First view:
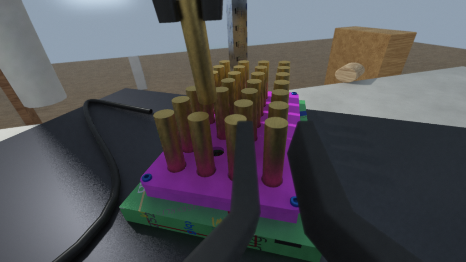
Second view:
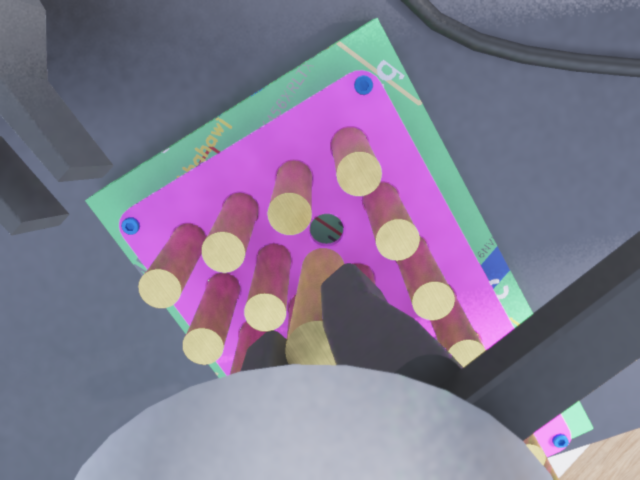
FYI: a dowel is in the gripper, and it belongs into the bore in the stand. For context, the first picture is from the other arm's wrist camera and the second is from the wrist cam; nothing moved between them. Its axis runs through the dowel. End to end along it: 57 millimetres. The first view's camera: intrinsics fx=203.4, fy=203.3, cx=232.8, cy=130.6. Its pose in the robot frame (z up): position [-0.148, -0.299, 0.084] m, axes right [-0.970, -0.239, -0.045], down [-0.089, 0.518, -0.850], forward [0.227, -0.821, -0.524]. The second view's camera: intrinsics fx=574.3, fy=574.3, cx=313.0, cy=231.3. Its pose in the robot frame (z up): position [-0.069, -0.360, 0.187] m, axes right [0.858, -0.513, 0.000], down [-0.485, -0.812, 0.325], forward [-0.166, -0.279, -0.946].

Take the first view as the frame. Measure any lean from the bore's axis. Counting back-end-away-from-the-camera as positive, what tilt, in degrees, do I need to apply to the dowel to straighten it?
5 degrees

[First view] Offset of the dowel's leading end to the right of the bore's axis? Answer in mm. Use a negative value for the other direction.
-1.8

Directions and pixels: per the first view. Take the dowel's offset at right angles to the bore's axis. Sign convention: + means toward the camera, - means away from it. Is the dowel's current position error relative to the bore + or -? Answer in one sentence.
The error is +.

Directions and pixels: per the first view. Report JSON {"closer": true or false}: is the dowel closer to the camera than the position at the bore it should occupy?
{"closer": true}

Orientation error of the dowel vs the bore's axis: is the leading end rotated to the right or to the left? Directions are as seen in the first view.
Right

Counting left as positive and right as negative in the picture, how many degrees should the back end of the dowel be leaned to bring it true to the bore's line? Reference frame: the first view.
-4°
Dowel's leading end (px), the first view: x=207, y=99
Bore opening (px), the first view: x=216, y=150
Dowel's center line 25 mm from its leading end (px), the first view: x=200, y=62
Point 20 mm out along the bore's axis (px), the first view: x=213, y=129
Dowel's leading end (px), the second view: x=323, y=268
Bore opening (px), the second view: x=326, y=230
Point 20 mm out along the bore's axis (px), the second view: x=328, y=250
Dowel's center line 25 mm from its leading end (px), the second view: x=321, y=297
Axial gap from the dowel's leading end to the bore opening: 45.6 mm
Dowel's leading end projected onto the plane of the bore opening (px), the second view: x=321, y=220
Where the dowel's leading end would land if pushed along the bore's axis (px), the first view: x=214, y=154
